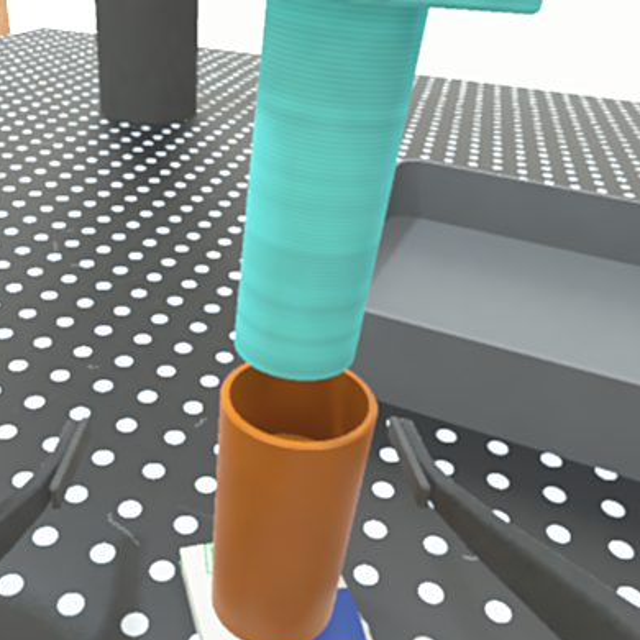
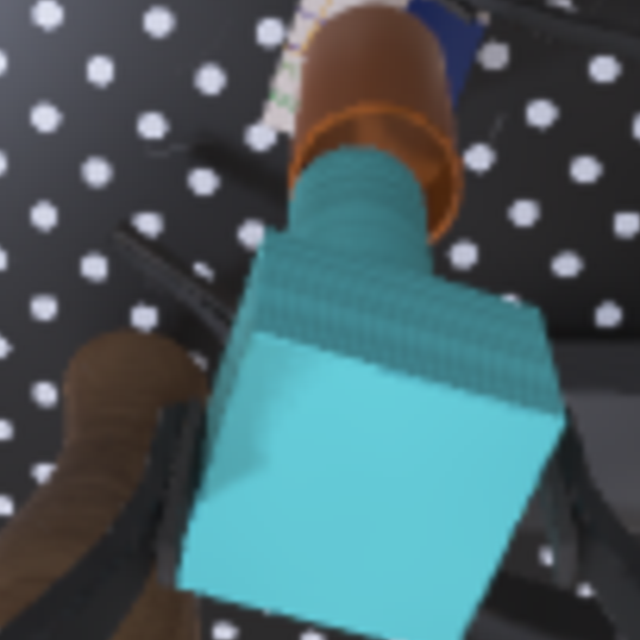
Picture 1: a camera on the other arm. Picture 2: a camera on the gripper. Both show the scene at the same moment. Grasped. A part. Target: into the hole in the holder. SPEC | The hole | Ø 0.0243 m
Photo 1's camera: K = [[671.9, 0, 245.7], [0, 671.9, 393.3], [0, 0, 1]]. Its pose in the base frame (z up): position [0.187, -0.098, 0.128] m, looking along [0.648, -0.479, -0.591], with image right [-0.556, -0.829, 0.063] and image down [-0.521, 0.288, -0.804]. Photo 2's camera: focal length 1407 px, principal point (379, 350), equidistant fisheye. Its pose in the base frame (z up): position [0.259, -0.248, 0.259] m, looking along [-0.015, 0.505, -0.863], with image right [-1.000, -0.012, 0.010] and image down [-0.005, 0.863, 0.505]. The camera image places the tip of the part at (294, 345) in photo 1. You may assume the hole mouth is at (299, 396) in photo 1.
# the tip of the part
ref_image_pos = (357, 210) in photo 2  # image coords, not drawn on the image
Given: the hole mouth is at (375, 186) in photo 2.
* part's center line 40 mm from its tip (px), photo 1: (333, 89)
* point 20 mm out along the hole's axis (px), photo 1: (313, 292)
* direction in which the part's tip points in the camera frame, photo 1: [-0.09, 0.81, 0.58]
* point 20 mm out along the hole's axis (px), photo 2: (376, 243)
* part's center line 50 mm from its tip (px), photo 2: (359, 378)
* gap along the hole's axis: 8.8 mm
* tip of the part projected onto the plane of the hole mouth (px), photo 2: (357, 186)
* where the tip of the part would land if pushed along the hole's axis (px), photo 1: (289, 387)
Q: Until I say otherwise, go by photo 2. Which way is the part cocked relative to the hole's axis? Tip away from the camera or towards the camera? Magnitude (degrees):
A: away, 1°
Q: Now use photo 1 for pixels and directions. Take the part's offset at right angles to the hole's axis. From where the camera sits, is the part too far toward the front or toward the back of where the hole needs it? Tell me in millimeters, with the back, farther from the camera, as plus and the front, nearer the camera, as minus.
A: +2.1 mm
